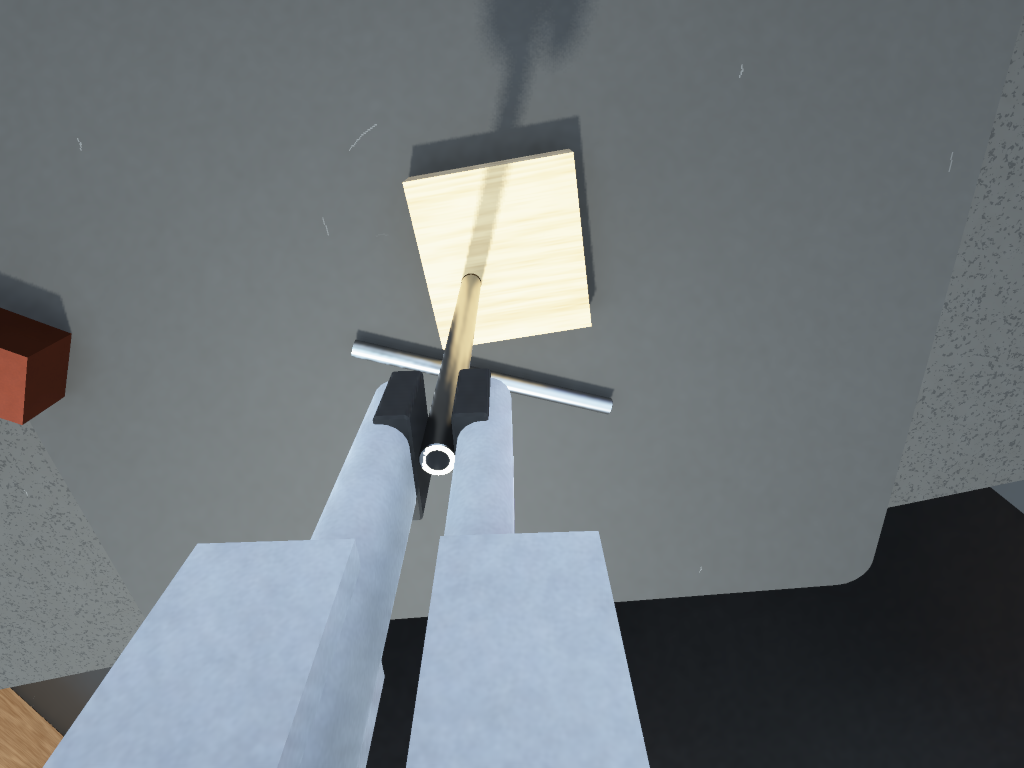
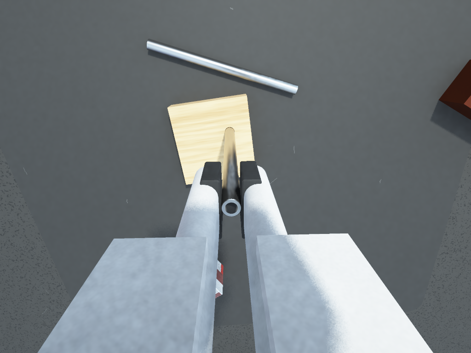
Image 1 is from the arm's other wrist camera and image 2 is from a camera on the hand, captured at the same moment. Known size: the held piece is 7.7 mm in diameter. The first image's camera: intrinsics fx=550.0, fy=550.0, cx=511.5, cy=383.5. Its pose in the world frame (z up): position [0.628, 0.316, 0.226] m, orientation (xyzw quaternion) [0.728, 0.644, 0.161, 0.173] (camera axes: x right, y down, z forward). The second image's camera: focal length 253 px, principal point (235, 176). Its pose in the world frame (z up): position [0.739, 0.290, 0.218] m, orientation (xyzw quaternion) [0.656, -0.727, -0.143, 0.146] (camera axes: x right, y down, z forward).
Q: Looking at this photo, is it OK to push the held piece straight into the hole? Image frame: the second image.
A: Yes. It's lined up and straight, so guide it straight in.
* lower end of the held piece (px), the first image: (471, 284)
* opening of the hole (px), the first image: (471, 283)
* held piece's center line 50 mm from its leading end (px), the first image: (462, 332)
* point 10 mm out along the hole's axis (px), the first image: (469, 291)
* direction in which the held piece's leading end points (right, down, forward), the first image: [-0.01, -0.46, 0.89]
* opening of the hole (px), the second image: (229, 131)
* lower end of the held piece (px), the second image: (229, 132)
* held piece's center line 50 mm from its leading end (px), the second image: (230, 151)
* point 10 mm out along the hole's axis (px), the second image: (229, 135)
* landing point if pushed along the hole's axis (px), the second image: (229, 131)
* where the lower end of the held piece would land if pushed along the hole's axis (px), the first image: (471, 283)
